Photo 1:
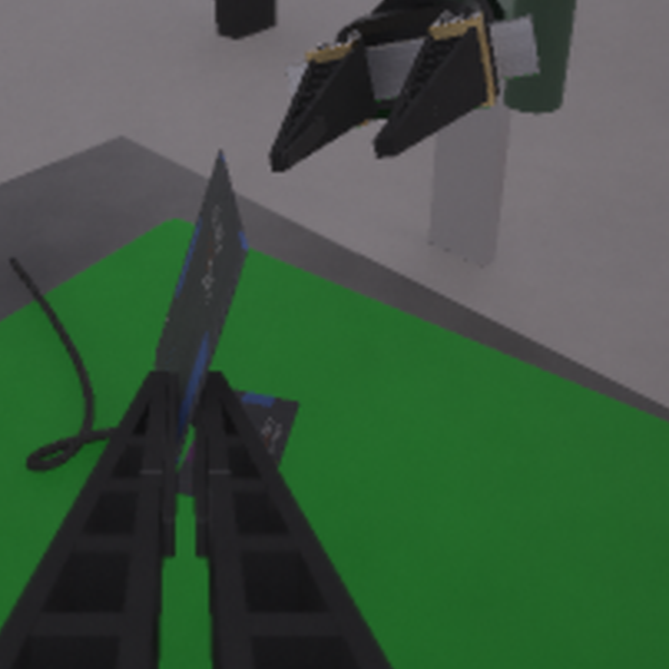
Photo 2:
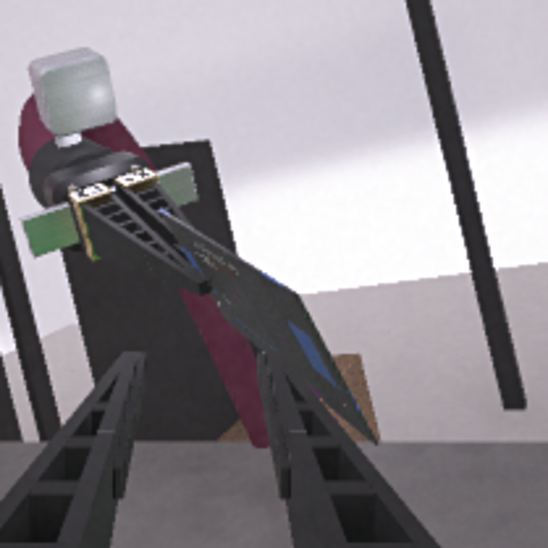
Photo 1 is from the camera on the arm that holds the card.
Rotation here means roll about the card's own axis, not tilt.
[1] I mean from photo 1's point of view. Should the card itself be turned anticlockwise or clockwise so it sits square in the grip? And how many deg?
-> anticlockwise, 16.9°
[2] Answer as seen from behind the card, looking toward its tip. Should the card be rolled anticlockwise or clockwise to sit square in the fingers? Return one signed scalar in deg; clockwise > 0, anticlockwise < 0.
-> -16.9
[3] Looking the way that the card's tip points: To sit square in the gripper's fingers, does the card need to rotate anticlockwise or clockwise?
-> anticlockwise
